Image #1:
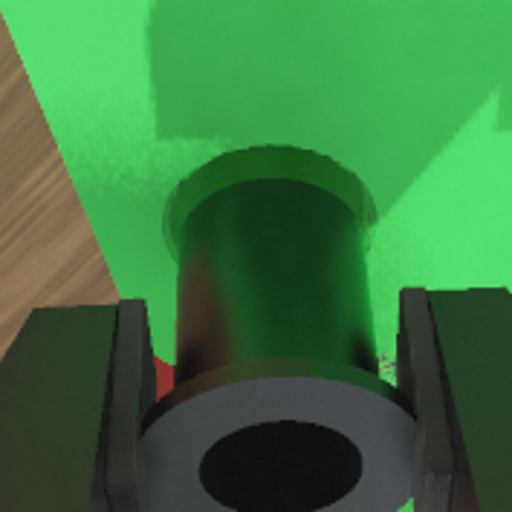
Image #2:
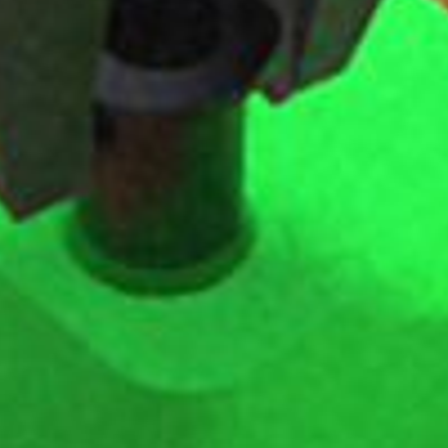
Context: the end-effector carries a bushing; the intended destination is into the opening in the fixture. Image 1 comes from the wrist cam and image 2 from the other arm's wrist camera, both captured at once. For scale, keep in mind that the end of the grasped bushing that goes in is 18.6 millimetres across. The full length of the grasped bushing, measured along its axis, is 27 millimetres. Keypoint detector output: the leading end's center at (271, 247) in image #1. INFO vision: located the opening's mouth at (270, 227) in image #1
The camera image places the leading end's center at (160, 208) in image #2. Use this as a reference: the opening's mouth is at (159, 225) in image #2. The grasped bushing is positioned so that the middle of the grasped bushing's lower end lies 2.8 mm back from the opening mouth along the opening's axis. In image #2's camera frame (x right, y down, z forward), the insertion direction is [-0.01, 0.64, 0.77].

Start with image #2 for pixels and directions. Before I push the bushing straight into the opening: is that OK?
Yes. It's lined up and straight, so guide it straight in.
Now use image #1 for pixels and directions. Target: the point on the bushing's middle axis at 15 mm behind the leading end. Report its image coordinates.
(276, 360)
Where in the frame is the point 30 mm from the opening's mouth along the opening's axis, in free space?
(281, 469)
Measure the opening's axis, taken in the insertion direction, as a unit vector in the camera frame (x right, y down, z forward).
[-0.09, -0.70, 0.71]
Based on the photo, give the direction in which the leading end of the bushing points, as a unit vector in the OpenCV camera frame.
[-0.09, -0.70, 0.71]
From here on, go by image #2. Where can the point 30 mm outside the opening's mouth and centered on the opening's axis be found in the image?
(159, 24)
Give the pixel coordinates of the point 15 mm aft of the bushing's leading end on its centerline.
(160, 110)
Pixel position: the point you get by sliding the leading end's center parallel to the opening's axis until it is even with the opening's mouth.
(160, 226)
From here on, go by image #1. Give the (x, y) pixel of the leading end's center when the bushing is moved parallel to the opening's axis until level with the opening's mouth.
(270, 228)
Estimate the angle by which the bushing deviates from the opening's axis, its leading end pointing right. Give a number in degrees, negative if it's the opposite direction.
0
